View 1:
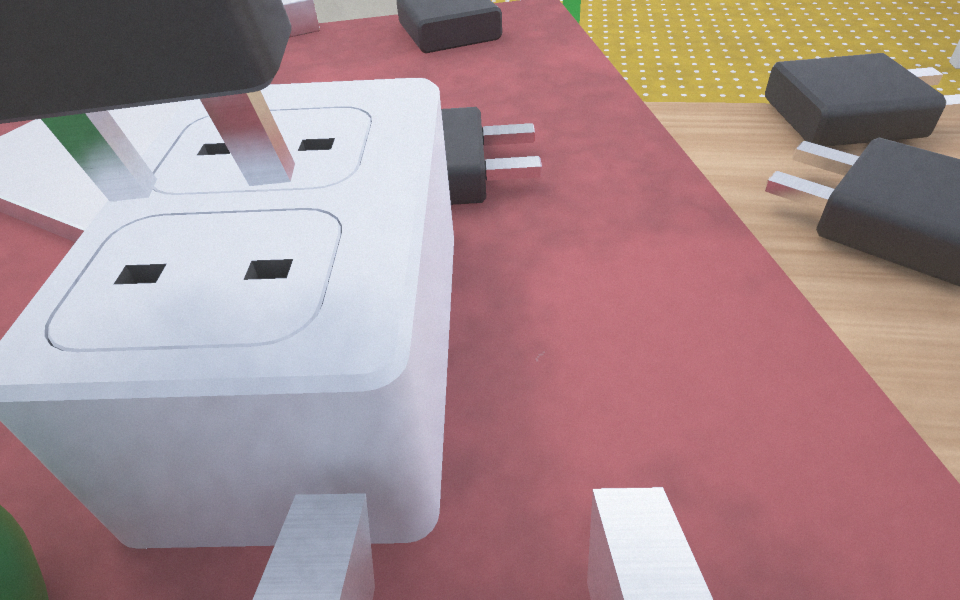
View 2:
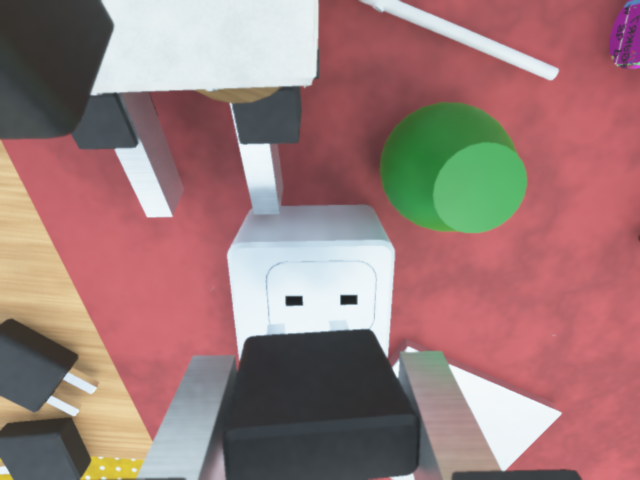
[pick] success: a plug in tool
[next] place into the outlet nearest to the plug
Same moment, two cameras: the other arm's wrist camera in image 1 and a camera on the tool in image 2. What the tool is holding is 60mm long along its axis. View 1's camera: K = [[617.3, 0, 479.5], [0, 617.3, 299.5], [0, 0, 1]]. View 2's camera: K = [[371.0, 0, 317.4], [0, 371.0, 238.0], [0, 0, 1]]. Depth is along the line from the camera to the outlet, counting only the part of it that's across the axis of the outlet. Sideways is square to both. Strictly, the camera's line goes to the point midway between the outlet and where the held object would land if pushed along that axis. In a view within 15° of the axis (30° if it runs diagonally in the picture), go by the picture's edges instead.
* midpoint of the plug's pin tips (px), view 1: (203, 185)
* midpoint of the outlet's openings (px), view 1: (204, 271)
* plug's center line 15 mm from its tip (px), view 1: (148, 100)
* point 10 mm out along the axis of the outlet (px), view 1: (181, 223)
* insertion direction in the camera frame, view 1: [0.05, 0.72, 0.69]
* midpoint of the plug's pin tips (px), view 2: (307, 326)
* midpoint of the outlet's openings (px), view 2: (321, 300)
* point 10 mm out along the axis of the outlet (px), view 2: (322, 314)
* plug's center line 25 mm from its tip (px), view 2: (312, 364)
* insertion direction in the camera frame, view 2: [-0.01, -0.37, 0.93]
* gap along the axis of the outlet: 16.3 mm
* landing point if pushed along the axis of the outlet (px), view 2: (307, 302)
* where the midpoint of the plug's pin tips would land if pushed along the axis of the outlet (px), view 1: (238, 267)
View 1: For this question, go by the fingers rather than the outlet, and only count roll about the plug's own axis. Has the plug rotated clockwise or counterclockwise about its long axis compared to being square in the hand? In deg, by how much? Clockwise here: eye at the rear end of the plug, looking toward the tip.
0.4° counterclockwise
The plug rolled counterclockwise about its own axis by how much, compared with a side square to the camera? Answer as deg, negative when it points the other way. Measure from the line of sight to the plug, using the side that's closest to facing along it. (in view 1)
-34.7
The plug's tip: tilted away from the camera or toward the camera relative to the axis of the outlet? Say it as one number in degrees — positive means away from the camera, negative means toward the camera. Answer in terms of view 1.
5.8
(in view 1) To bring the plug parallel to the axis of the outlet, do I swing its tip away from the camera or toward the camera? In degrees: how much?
5.8° toward
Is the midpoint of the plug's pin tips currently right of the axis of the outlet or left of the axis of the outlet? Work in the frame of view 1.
right
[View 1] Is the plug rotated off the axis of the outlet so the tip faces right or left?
right
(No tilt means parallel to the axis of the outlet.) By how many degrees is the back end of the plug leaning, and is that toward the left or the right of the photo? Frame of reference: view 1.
8.8°, toward the left.
